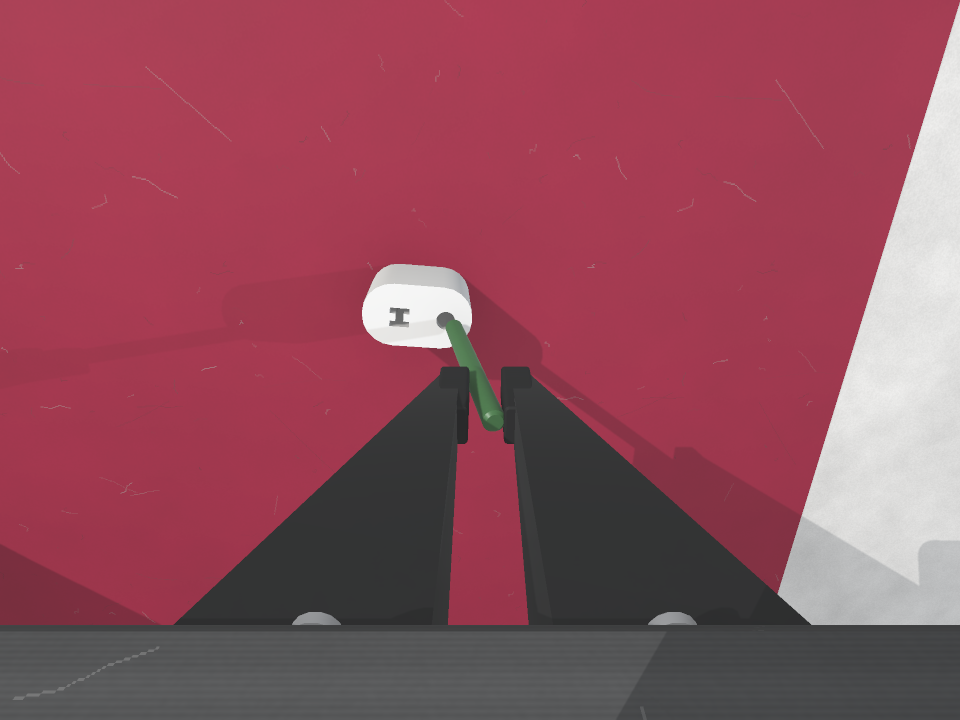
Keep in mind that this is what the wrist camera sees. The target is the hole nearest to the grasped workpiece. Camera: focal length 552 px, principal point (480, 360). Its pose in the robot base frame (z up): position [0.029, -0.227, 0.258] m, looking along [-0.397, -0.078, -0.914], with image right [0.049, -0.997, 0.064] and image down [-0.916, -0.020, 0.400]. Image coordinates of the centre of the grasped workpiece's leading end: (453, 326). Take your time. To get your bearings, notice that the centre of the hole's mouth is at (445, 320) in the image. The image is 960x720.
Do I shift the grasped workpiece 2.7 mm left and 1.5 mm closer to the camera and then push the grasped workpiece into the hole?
No. Tilt the grasped workpiece's tail end 7° left, pivoting on its tip. Then make that move, and guide it straight in.

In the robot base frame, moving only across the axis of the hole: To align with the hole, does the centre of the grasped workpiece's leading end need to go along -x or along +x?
+x

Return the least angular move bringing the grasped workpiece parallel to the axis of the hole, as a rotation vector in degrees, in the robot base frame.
[-7, 0, 0]

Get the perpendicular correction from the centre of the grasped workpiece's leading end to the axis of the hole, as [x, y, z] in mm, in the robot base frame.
[1.3, 2.8, 0.0]

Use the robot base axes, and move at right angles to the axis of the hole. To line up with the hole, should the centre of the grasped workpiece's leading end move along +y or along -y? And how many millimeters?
+y, 2.8 mm

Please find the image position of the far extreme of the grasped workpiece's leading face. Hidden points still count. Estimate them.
(453, 332)

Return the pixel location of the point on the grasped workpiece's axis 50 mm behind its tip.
(481, 390)

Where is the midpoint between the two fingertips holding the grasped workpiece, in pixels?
(485, 382)

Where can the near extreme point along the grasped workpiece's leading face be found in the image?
(453, 321)

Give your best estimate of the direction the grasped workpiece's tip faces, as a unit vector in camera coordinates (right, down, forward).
[-0.19, -0.39, 0.90]

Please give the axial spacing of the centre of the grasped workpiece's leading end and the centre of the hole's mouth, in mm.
2.3 mm

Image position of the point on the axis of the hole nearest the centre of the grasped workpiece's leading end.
(445, 323)

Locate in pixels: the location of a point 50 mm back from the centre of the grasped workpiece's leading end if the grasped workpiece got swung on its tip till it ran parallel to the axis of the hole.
(457, 392)

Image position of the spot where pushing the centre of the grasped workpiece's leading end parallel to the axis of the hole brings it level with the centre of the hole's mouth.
(453, 324)
